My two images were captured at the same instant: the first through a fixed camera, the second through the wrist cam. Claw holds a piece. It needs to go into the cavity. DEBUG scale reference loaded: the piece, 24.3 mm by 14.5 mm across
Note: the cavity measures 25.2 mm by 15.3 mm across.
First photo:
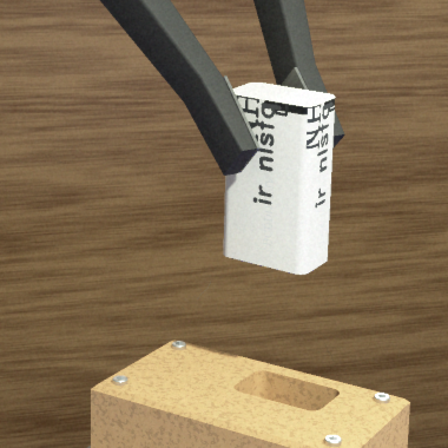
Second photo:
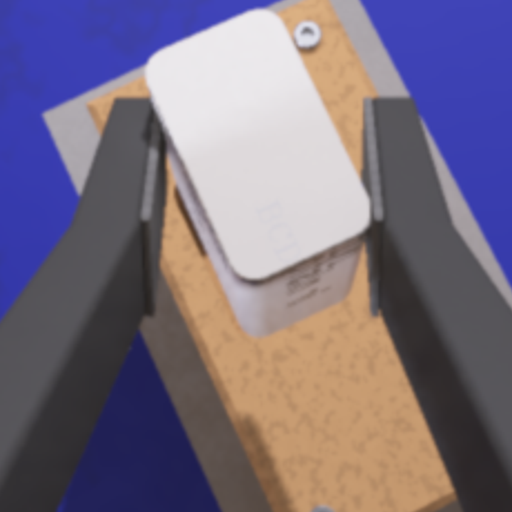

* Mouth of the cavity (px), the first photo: (286, 390)
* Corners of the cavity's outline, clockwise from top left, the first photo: (229, 389), (258, 368), (343, 391), (316, 412)
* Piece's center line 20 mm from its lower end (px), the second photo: (259, 191)
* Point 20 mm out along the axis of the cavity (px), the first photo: (289, 317)
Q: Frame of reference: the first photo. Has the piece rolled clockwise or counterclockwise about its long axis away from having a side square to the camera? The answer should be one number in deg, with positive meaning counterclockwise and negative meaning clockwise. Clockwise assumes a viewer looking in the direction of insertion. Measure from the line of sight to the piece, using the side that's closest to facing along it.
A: -29.2
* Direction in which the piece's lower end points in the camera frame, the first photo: [-0.02, 0.96, 0.27]
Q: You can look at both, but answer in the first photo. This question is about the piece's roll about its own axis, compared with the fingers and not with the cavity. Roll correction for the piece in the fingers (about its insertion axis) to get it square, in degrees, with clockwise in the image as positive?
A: 24.8°
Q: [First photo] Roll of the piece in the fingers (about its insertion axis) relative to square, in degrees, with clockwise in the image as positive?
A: -24.8°
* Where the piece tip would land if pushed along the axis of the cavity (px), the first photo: (270, 386)
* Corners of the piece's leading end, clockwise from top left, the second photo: (166, 160), (274, 112), (360, 293), (248, 345)
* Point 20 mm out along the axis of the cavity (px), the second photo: (247, 215)
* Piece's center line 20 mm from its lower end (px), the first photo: (277, 182)
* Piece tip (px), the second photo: (261, 225)
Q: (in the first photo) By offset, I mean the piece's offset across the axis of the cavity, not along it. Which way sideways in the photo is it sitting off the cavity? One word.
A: left
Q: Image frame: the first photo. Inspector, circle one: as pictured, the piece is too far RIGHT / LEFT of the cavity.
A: Left
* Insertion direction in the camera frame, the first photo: [-0.02, 0.97, 0.23]
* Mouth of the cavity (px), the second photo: (252, 238)
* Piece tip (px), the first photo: (275, 257)
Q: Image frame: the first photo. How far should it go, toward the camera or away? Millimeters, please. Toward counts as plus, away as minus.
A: +2 mm
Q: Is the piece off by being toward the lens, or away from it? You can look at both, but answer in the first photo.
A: Away from the lens, 2 mm.
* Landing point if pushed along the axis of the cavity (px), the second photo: (269, 264)
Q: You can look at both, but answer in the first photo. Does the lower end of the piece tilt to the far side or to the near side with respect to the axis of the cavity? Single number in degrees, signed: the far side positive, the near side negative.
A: +2.3
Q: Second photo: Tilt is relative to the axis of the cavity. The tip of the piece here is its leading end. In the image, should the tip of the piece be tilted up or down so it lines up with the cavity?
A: up
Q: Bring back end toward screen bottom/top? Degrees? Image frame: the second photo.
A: Toward screen bottom, 2.0°
